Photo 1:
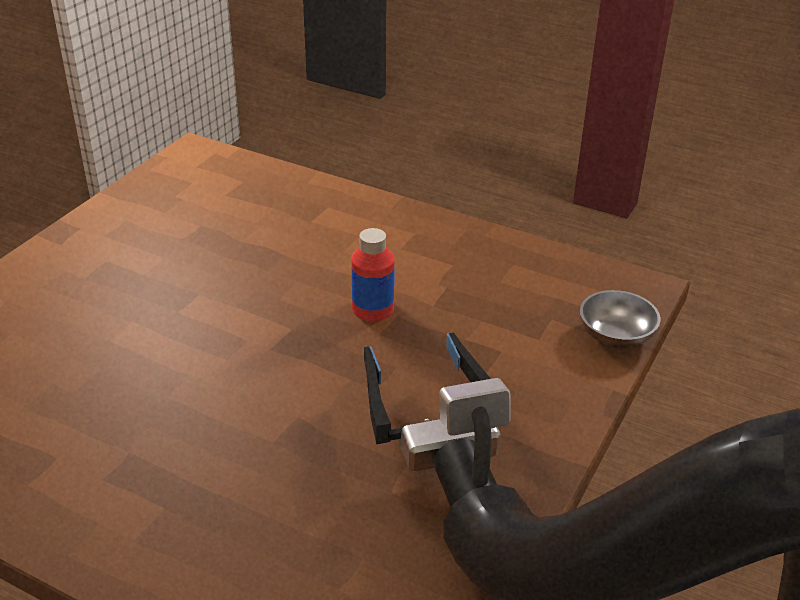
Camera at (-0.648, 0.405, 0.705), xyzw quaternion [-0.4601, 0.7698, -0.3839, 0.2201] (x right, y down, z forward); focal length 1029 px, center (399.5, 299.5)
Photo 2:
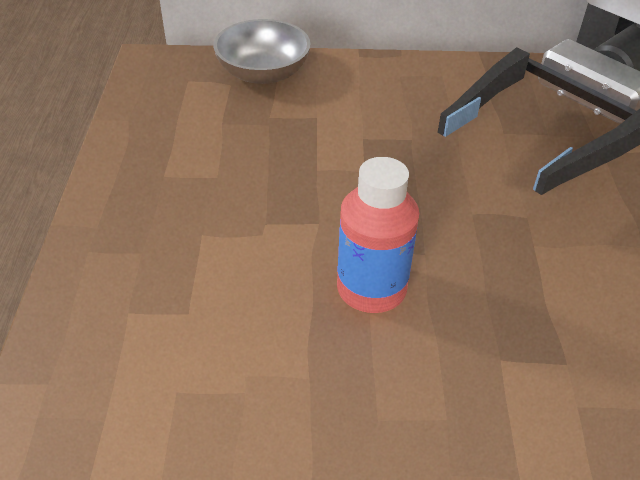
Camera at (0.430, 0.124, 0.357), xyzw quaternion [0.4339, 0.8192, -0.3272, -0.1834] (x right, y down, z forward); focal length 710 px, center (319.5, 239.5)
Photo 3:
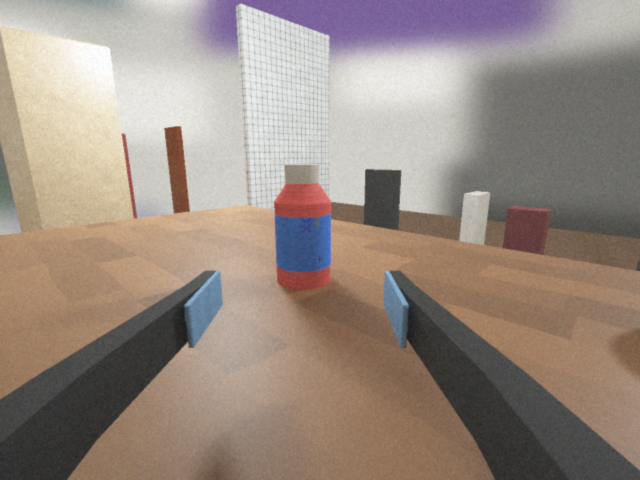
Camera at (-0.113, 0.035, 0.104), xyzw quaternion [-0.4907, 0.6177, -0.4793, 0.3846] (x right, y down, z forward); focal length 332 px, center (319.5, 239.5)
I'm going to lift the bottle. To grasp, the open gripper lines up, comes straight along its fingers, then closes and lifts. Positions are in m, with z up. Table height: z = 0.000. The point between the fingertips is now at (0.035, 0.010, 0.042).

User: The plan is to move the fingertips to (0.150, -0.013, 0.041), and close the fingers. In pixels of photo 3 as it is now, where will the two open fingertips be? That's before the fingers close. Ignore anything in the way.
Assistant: (258, 234) and (353, 234)

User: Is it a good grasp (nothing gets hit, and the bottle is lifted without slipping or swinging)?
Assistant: Yes
